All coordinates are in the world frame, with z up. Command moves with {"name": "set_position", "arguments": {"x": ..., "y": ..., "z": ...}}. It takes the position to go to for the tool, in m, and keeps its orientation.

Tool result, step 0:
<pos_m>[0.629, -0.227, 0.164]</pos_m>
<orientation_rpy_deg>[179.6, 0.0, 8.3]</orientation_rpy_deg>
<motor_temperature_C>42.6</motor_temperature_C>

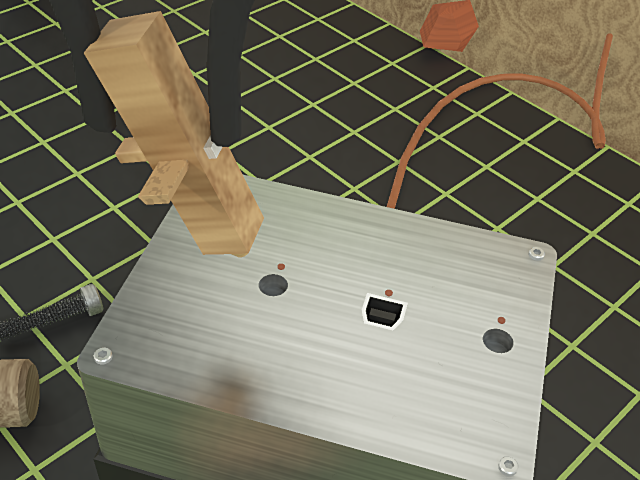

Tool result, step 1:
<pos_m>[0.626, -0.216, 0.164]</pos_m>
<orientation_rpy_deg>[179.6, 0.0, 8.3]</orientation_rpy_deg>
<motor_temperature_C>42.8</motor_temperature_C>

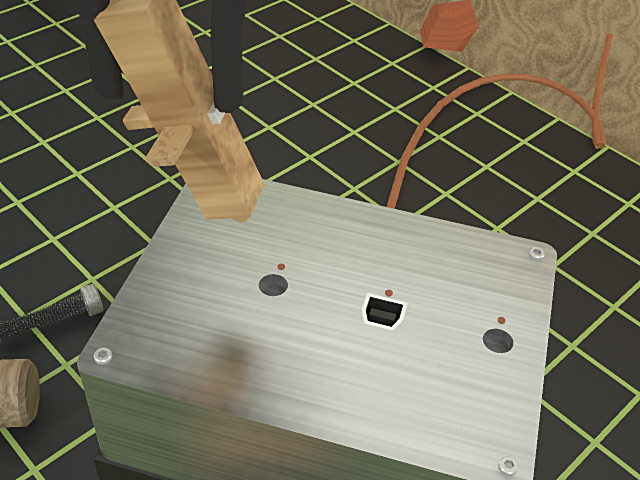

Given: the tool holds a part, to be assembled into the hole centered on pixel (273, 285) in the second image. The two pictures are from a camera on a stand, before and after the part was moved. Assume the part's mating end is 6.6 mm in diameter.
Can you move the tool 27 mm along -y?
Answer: {"name": "set_position", "arguments": {"x": 0.626, "y": -0.243, "z": 0.164}}

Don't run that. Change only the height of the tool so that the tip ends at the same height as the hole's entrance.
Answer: {"name": "set_position", "arguments": {"x": 0.626, "y": -0.216, "z": 0.140}}

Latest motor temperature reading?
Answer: 42.8 C
